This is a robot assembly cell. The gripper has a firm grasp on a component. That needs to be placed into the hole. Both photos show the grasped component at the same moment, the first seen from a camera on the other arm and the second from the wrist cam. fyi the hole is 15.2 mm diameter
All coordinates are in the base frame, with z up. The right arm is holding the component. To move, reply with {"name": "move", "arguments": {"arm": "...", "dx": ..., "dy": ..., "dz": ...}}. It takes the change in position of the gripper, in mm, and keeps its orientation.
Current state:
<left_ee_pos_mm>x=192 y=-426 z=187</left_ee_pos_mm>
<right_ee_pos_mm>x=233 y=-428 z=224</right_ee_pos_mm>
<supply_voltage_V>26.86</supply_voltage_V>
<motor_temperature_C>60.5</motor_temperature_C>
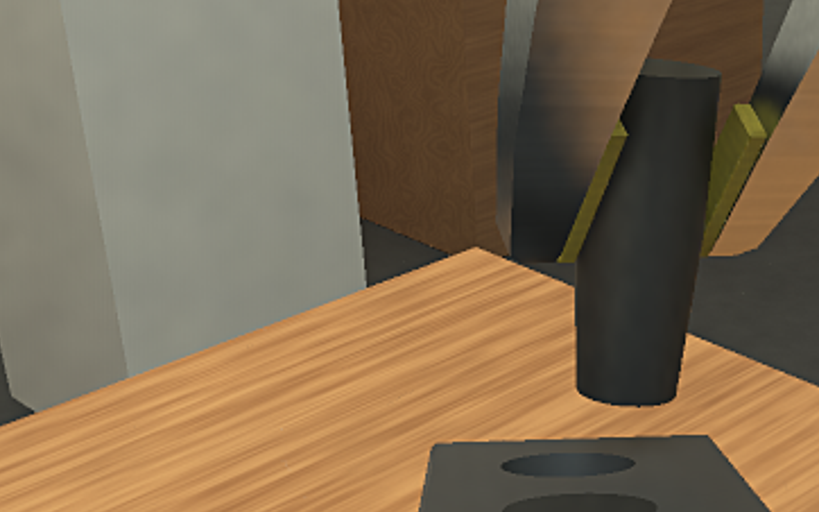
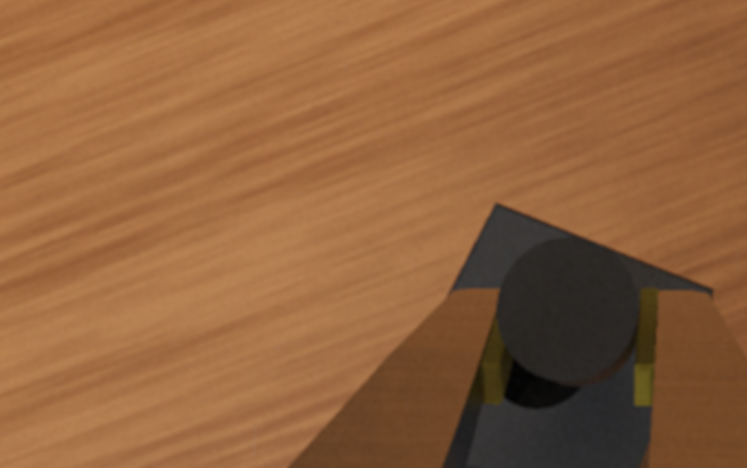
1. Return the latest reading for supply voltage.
26.86 V
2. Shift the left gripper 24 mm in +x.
{"name": "move", "arguments": {"arm": "left", "dx": 24, "dy": 0, "dz": 0}}
